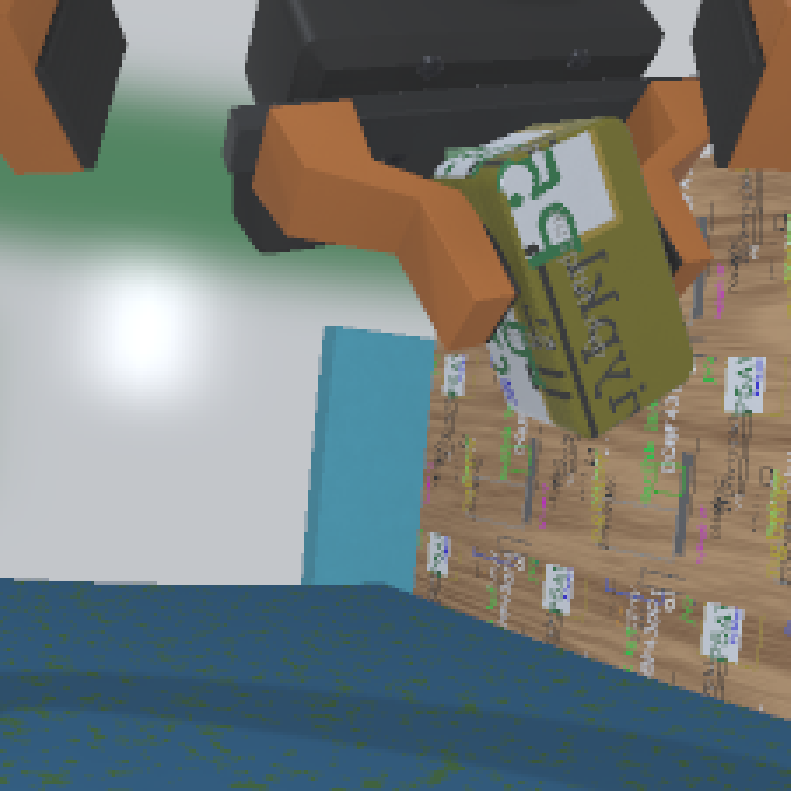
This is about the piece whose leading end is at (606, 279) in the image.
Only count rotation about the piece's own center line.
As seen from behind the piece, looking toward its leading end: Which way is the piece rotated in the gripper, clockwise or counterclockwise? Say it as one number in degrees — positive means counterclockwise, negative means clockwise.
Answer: -15.0
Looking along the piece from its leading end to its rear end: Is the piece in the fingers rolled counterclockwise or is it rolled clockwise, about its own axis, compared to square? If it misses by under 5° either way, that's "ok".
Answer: Counterclockwise
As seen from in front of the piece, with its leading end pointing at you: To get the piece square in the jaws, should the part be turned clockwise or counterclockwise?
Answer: Clockwise
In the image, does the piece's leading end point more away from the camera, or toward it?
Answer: Toward
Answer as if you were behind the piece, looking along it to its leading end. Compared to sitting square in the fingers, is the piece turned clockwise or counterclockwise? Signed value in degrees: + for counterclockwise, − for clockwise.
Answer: -15.0
